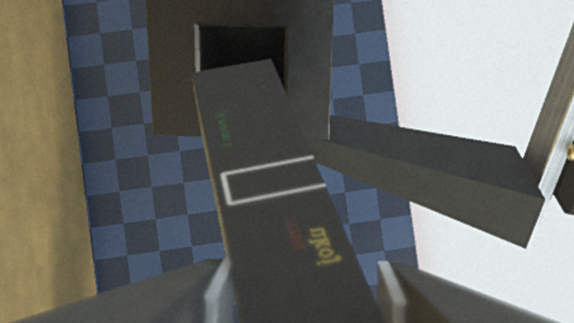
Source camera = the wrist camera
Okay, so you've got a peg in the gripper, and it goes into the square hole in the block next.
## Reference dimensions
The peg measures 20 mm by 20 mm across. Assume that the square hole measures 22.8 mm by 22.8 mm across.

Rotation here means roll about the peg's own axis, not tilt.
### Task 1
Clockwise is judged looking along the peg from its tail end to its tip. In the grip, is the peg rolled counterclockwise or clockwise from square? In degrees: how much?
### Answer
Counterclockwise, 5.9 degrees

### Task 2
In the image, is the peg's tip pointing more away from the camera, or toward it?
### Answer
Away
